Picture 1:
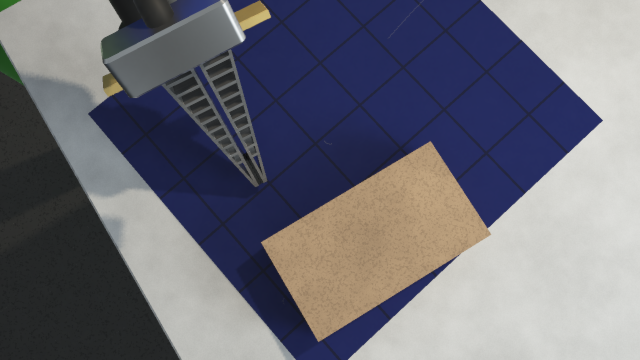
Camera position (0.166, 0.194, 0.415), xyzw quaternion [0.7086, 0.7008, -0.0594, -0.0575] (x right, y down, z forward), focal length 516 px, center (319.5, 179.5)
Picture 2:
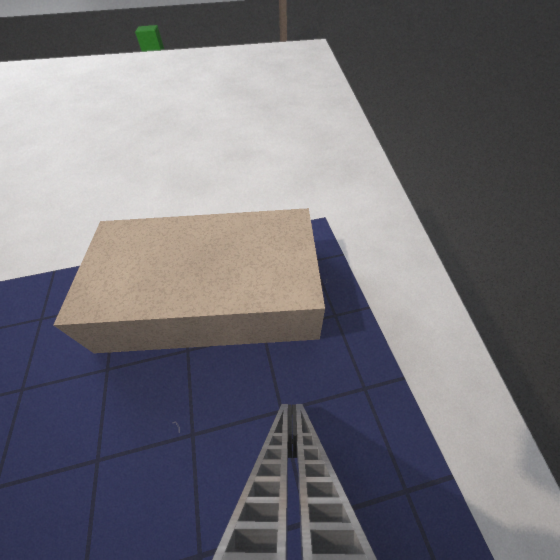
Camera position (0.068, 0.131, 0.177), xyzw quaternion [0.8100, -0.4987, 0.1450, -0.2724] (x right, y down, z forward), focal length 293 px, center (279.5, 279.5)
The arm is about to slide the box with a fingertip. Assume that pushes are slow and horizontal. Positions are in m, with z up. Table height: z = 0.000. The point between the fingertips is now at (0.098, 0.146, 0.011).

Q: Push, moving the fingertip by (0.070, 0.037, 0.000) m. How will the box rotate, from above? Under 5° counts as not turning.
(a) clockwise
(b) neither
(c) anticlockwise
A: c

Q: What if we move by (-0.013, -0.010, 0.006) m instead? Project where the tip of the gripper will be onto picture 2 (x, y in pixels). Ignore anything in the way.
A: (298, 447)

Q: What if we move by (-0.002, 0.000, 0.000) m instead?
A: (290, 416)

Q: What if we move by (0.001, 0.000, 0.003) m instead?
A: (292, 410)
